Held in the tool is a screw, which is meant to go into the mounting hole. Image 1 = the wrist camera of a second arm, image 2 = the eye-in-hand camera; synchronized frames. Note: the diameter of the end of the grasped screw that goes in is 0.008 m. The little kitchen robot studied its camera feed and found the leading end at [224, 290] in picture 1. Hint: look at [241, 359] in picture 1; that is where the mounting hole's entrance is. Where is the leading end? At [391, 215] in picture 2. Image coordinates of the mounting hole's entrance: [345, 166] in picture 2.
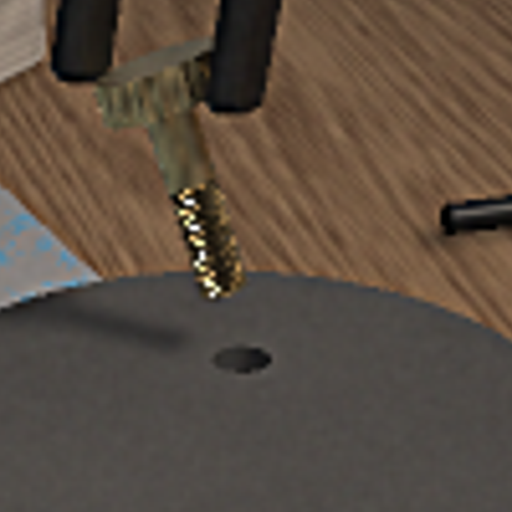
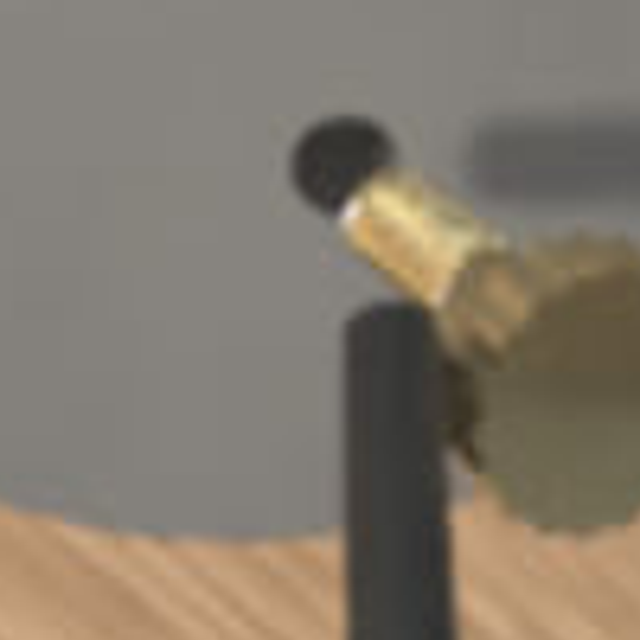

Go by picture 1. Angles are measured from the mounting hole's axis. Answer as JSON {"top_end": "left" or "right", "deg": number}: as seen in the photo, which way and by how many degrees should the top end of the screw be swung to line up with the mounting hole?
{"top_end": "right", "deg": 19.0}
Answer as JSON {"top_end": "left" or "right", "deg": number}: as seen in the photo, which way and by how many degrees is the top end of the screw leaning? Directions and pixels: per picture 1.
{"top_end": "left", "deg": 19.0}
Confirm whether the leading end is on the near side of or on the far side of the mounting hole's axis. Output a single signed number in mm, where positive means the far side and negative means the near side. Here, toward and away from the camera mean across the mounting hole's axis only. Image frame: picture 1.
+1.2
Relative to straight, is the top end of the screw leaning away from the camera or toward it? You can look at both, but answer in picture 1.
It leans 8.6 degrees away from the camera.
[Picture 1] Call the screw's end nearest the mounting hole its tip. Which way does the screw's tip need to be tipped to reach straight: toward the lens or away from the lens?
Away from the lens, by 8.6°.
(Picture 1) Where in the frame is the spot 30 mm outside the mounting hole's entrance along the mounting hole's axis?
[250, 173]
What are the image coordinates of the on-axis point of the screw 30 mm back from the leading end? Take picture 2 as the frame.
[567, 370]
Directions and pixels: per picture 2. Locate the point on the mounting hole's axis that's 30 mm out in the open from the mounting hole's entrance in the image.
[356, 330]
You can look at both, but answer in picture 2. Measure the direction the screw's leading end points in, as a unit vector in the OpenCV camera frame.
[-0.46, -0.18, 0.87]
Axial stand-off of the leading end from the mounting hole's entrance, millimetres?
11.0 mm
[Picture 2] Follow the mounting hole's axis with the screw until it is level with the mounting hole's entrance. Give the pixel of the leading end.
[385, 161]
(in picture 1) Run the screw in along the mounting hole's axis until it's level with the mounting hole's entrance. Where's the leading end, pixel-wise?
[222, 355]
